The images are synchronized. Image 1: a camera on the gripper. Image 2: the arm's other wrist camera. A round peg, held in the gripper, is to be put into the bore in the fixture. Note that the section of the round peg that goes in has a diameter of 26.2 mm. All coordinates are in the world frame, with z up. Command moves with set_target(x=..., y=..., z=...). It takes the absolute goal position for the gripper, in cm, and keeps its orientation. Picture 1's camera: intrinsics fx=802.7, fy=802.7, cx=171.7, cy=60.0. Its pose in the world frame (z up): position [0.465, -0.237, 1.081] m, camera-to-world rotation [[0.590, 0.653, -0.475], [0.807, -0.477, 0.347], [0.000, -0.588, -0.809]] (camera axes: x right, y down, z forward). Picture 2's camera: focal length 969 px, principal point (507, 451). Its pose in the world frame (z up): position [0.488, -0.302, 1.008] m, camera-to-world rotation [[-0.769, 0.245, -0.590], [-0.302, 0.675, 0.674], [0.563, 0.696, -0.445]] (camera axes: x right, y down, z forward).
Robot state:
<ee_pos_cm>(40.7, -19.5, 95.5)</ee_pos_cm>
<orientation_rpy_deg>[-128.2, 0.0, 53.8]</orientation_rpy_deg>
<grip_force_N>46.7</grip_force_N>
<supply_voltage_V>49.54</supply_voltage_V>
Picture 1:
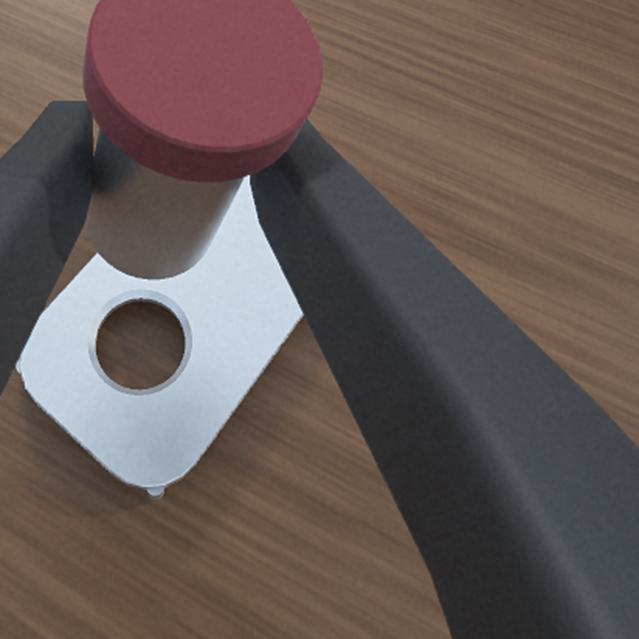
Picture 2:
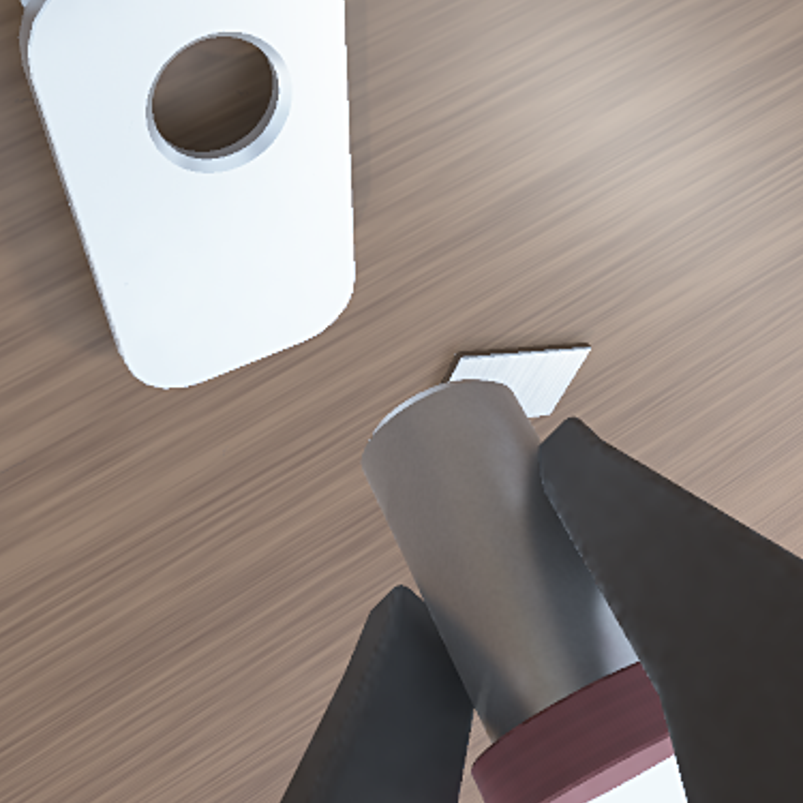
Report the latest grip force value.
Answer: 46.7 N
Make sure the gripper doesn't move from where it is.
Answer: set_target(x=40.7, y=-19.5, z=95.5)
